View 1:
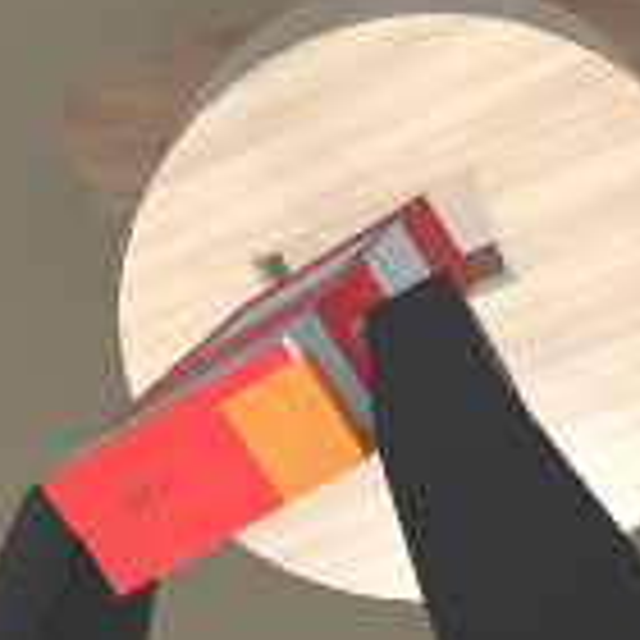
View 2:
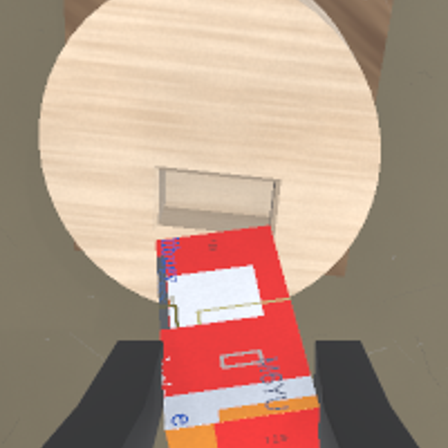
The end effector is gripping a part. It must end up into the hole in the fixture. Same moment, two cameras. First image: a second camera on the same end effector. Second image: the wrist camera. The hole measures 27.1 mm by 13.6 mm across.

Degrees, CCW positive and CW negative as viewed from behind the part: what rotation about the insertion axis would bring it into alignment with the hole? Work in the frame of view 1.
-10°
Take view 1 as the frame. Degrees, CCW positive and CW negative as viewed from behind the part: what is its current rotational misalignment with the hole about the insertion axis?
10°
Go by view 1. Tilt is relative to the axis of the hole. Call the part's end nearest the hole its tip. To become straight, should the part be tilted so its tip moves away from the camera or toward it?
It should be tilted so its tip moves toward the camera.
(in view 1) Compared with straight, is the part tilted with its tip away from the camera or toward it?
It's tilted with its tip away from the camera.
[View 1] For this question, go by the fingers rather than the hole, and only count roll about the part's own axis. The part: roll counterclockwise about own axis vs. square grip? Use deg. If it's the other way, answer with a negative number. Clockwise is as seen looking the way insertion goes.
4
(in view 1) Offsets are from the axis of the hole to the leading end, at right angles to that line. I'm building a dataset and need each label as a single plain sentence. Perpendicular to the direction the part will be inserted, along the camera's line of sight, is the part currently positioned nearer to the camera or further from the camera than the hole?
It is positioned nearer to the camera.
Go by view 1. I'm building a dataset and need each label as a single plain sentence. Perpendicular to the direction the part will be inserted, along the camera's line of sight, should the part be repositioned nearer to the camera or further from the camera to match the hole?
It should be repositioned further from the camera.
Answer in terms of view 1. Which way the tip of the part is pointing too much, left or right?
It points too much to the right.
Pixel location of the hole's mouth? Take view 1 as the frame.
(385, 268)
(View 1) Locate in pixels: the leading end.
(357, 291)
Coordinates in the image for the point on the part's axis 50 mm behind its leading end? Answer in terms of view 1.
(218, 449)
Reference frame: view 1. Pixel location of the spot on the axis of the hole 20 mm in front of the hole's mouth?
(386, 326)
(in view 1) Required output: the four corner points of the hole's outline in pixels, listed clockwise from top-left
(261, 261), (467, 174), (508, 274), (307, 356)
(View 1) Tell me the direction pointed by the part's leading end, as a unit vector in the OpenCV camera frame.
[0.24, -0.33, 0.91]
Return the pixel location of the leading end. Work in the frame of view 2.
(216, 254)
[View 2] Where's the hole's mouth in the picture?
(215, 205)
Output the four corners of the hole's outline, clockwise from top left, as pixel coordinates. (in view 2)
(158, 171), (275, 183), (269, 238), (157, 227)
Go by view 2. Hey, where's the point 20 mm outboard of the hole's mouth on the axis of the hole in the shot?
(209, 238)
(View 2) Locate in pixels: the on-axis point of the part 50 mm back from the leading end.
(242, 419)
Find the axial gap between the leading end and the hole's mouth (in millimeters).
18 mm
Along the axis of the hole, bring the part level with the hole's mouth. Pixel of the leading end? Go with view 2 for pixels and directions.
(221, 223)
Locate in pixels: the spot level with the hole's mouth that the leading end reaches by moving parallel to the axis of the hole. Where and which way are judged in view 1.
(358, 242)
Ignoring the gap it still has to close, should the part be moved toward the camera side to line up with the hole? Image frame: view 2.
Yes
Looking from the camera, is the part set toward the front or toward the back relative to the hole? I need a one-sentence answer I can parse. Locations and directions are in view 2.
It is set toward the back.
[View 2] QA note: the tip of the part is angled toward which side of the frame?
Left
